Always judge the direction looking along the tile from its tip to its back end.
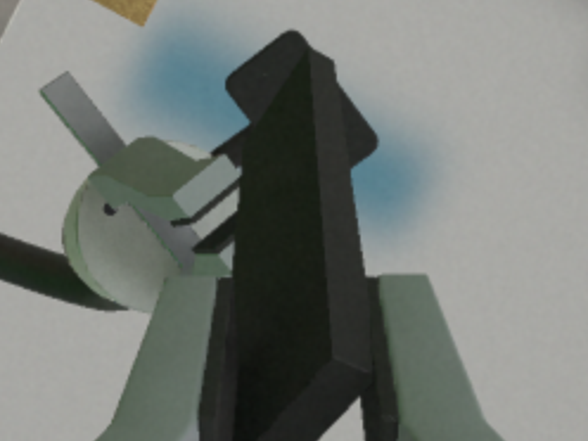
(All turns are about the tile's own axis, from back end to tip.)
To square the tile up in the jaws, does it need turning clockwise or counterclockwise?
clockwise
